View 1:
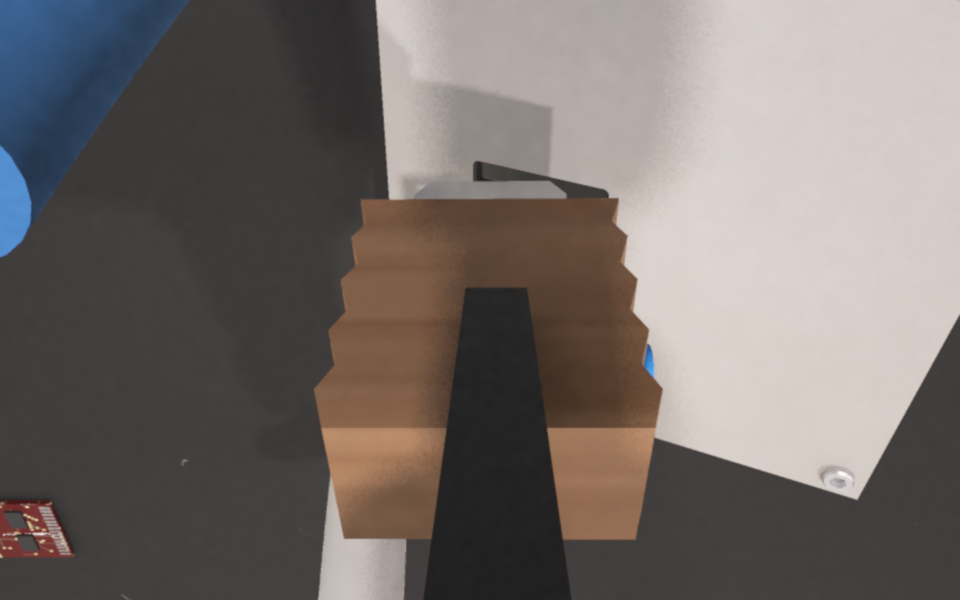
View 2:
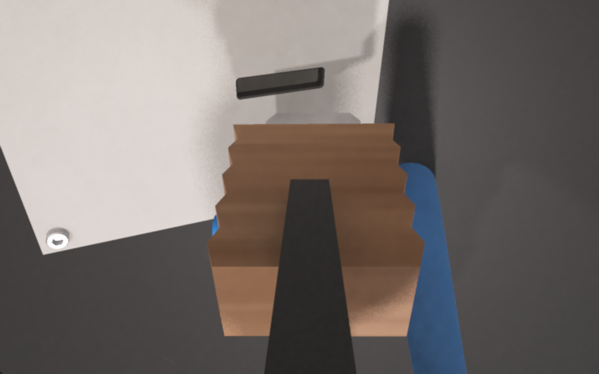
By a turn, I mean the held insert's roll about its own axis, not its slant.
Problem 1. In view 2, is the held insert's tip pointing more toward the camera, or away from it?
Away
